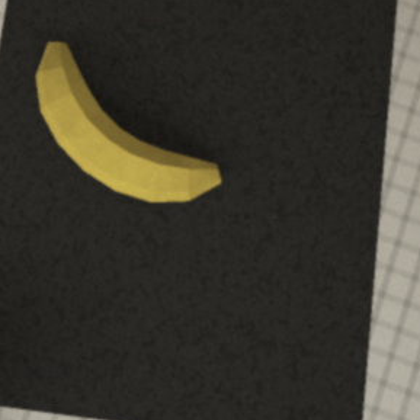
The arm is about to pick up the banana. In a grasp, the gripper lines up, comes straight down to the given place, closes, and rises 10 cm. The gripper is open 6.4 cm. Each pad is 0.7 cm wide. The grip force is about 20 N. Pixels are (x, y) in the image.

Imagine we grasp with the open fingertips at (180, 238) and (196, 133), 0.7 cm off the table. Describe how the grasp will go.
It's held firmly, and lifts cleanly.
